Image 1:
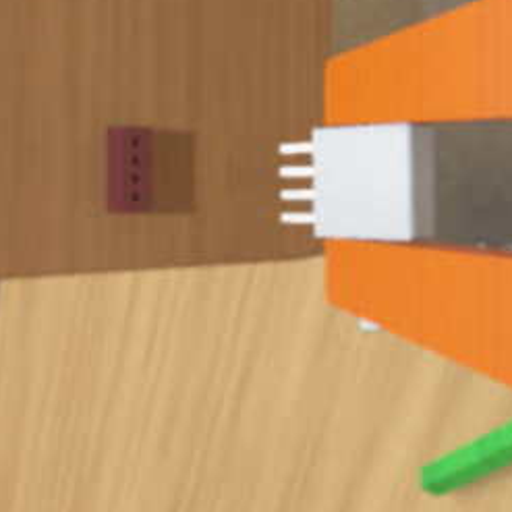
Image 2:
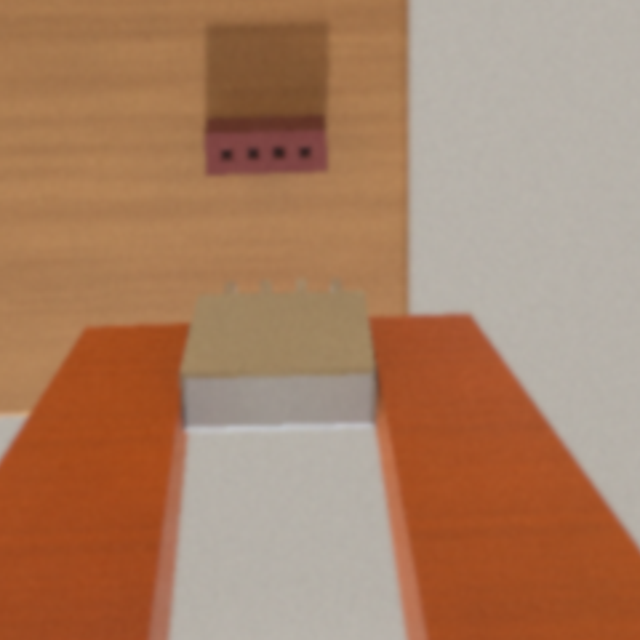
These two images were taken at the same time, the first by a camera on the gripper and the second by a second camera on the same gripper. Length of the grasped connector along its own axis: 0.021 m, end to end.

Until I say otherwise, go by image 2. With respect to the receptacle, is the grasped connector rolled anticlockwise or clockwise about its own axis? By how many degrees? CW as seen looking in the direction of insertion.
0°
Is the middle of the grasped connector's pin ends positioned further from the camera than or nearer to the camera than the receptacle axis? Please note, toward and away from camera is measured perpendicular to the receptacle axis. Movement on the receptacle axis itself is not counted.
Nearer
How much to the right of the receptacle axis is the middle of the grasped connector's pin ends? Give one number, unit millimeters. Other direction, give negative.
1.2
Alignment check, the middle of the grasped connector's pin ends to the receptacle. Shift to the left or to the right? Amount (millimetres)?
Left, 1.2 mm
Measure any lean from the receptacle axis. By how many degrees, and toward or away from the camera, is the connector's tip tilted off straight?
6 degrees, away from the camera.
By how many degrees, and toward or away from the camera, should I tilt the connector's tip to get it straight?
6 degrees, toward the camera.
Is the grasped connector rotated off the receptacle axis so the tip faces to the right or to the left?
Right
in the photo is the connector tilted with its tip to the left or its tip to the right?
right
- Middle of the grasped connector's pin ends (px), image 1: (284, 183)
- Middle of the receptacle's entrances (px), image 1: (136, 169)
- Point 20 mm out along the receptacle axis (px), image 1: (208, 171)
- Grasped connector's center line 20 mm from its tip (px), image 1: (415, 181)
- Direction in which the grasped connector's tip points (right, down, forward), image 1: [-0.65, 0.03, 0.76]
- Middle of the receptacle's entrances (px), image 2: (266, 153)
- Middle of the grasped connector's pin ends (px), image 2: (283, 284)
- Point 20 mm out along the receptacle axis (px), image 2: (266, 231)
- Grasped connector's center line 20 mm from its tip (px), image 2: (278, 394)
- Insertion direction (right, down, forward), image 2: [-0.04, -0.24, 0.97]
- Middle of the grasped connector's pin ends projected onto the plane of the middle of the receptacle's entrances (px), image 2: (278, 137)
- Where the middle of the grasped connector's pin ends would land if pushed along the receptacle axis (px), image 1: (147, 178)
